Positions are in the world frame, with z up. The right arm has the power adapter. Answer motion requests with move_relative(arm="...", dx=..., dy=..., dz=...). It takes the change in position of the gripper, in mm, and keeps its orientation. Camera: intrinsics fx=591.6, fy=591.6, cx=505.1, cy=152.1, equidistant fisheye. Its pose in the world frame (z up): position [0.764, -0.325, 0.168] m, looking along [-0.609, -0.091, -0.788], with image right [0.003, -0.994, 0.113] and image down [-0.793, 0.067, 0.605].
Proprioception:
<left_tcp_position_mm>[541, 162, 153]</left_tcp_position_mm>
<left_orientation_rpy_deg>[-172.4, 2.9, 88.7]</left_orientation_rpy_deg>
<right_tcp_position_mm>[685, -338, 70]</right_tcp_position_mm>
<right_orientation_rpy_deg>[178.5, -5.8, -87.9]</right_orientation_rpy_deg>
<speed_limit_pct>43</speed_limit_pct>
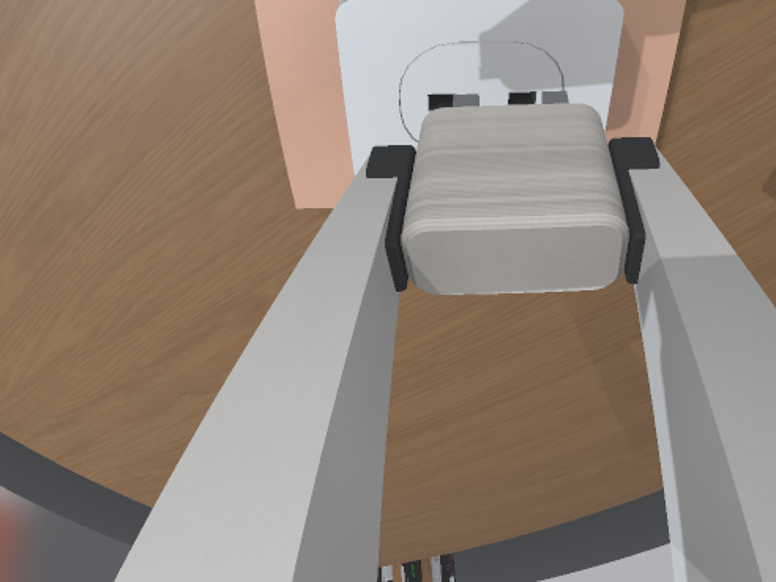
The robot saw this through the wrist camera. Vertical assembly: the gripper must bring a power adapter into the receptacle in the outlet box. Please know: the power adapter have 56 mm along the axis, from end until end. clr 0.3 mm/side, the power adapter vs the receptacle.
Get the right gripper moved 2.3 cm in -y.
move_relative(arm="right", dx=0, dy=-23, dz=0)
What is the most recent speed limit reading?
43%
